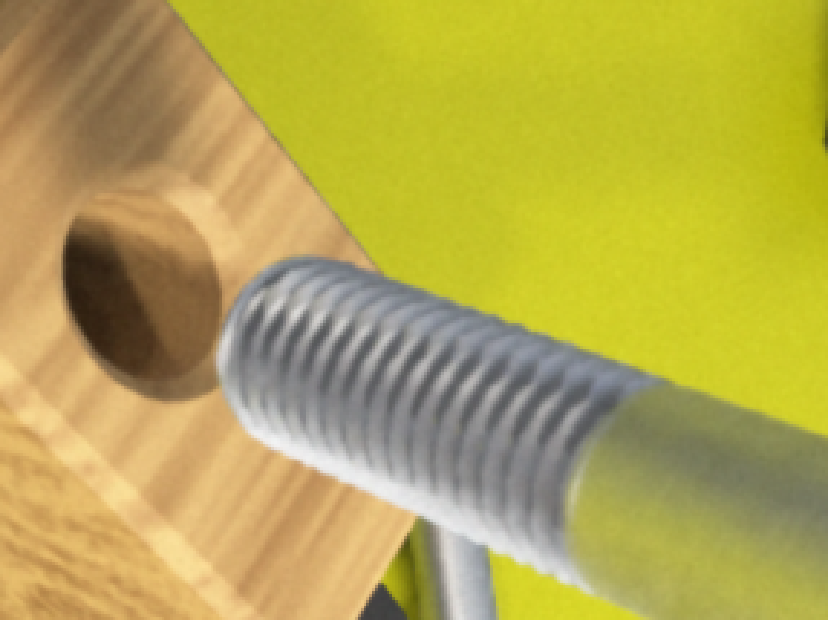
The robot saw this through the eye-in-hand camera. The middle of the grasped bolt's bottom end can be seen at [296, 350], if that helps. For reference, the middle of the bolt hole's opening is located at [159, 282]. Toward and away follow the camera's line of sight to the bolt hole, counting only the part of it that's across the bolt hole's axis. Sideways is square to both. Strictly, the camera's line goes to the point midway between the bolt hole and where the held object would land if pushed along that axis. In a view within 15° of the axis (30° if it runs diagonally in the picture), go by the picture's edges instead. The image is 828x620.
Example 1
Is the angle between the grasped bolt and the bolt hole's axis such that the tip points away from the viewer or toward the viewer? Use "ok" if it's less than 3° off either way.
away
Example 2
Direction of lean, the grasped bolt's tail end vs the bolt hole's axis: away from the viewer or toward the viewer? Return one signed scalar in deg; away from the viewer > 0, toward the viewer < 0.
-8.1
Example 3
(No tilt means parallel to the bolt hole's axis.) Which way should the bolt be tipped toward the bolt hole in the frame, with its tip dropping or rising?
dropping
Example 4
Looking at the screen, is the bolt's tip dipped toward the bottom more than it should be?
No
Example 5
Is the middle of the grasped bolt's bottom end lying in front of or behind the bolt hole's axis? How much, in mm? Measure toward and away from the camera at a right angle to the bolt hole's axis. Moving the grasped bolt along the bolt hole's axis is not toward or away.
3.4 mm in front
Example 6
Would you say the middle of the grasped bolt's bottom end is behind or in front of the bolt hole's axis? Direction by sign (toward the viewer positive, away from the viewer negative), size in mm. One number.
3.4
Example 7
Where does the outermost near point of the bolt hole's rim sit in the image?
[80, 296]
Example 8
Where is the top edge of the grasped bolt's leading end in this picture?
[290, 259]
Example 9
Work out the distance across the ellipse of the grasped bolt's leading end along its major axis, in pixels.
182
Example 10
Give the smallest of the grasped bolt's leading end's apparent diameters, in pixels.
147
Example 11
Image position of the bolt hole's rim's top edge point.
[132, 184]
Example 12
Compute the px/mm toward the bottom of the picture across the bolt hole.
12.2
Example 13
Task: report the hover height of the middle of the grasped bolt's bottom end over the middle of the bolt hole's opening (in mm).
19.0
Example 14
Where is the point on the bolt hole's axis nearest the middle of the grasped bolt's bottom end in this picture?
[304, 249]
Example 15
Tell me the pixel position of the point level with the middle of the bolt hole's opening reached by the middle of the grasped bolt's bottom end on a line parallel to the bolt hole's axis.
[151, 376]
